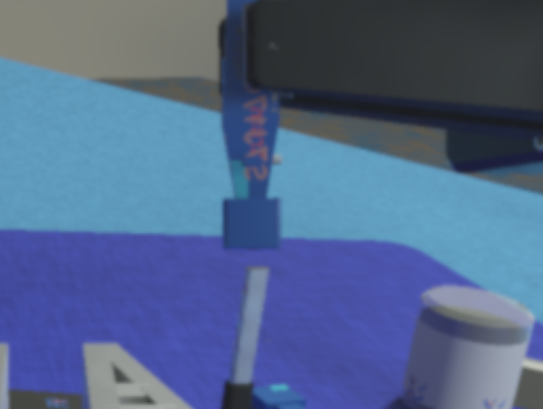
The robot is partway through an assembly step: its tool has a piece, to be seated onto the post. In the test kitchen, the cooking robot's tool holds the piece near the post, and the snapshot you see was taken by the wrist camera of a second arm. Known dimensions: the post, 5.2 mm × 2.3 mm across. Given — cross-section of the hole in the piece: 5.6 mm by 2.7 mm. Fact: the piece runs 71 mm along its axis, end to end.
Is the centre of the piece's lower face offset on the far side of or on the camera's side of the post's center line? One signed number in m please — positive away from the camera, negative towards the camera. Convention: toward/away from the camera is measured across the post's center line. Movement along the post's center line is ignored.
0.001
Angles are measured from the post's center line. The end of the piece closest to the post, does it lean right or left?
It leans right.
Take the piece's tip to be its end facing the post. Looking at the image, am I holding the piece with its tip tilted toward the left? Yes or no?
No
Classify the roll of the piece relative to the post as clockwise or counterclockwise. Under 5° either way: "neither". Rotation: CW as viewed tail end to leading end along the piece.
Clockwise
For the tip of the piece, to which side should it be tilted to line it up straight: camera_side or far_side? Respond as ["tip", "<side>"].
["tip", "far_side"]
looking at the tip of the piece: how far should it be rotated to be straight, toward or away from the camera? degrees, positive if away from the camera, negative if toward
+17°
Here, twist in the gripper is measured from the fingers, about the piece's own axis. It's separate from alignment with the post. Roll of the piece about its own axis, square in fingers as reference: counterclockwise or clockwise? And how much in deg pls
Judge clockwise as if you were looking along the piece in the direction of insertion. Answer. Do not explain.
Clockwise, 22°
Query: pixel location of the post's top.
[257, 268]
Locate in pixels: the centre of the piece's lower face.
[251, 248]
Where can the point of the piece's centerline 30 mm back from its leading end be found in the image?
[249, 107]
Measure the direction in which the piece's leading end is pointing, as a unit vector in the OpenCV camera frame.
[0.01, 1.00, 0.00]
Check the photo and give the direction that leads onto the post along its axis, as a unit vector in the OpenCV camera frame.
[-0.08, 0.94, 0.32]
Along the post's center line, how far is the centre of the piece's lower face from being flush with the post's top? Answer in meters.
0.004 m
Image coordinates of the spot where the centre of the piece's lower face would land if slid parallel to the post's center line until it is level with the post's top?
[248, 265]
